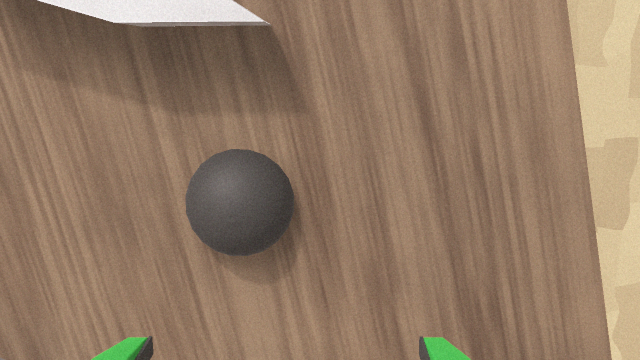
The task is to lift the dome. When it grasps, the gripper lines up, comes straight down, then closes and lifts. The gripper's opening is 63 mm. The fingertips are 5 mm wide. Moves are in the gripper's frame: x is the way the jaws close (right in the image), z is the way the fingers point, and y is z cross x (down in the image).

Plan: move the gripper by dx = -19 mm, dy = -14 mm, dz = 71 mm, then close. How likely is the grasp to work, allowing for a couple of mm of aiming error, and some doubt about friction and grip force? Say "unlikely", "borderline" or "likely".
borderline

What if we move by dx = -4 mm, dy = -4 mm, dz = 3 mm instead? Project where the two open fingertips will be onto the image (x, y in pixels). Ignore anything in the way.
(137, 325) and (399, 326)

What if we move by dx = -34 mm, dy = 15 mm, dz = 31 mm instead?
(73, 338) and (285, 338)

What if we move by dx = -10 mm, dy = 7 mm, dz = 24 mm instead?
(146, 325) and (370, 326)

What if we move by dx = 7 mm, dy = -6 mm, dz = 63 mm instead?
(226, 236) and (409, 235)
